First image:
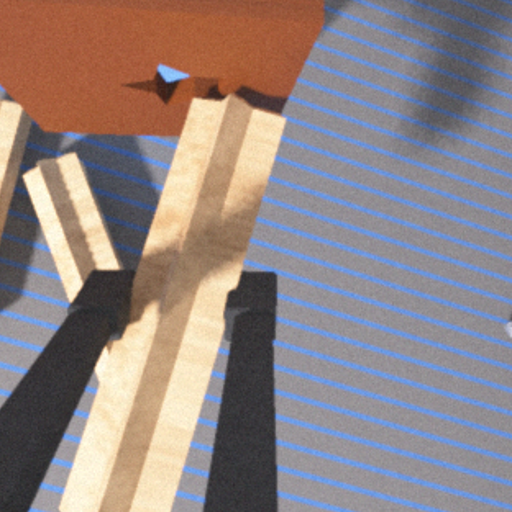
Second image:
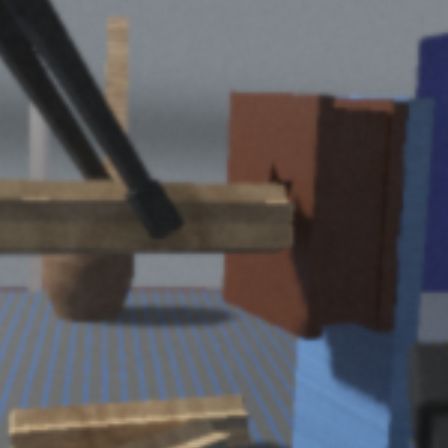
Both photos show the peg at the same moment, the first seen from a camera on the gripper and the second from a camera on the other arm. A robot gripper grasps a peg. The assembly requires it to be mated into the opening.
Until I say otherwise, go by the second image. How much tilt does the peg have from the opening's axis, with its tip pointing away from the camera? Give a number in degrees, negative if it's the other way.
-16
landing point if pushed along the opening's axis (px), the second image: (295,220)
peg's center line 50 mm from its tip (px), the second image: (112,219)
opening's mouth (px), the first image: (183,88)
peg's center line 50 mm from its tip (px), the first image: (173,337)
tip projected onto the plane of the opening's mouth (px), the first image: (244,98)
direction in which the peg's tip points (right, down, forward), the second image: [0.96, 0.00, 0.29]
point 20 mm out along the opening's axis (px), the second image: (216,201)
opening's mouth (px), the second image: (276,201)
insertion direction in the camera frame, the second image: [0.84, -0.03, 0.54]

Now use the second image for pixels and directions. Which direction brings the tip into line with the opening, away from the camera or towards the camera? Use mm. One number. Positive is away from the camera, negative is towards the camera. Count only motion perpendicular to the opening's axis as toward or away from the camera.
12.2

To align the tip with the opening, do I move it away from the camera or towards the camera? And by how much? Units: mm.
away, 12.2 mm
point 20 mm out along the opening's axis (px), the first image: (180,183)
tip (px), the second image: (288,220)

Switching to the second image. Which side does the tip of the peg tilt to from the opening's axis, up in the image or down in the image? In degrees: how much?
down, 1°
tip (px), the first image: (243,109)
